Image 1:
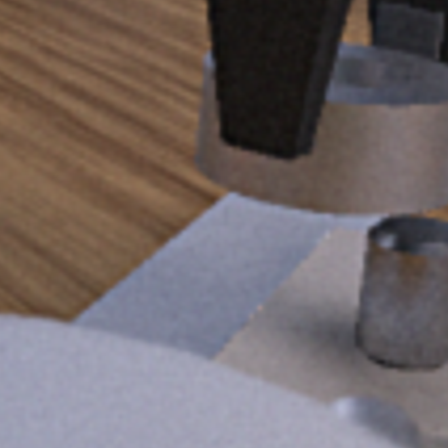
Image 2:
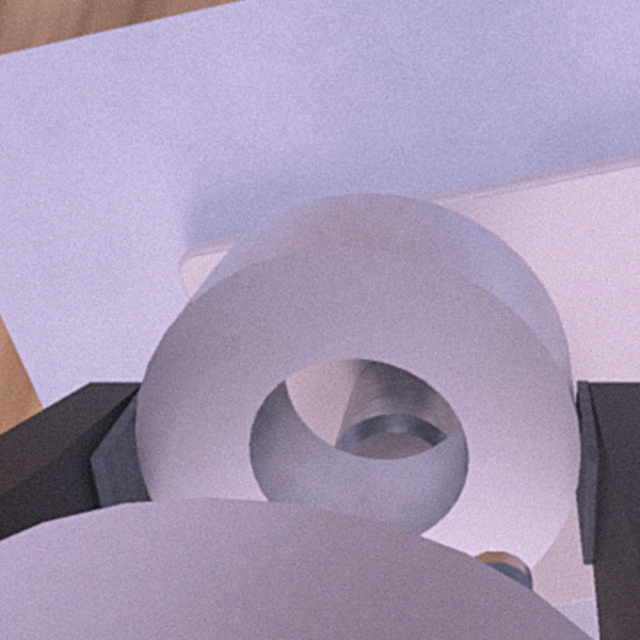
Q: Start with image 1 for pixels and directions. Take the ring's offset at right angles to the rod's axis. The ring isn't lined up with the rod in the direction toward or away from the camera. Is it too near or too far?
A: Too far
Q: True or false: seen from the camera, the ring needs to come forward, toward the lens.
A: True
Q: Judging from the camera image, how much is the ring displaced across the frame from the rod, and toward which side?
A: 19.2 mm toward the left
